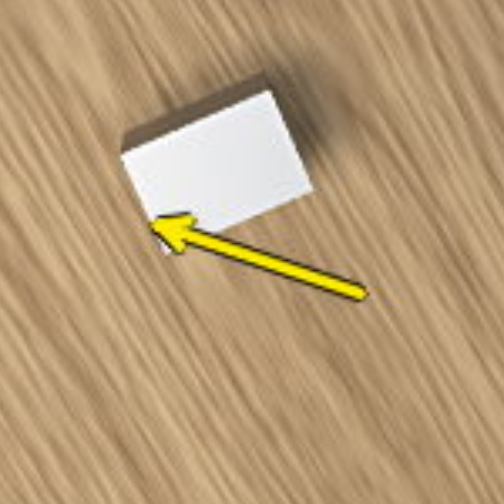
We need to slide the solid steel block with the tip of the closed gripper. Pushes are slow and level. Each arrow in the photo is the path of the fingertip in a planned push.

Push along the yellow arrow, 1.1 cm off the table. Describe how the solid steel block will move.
It slides, and turns clockwise by about 30° (seen from above).
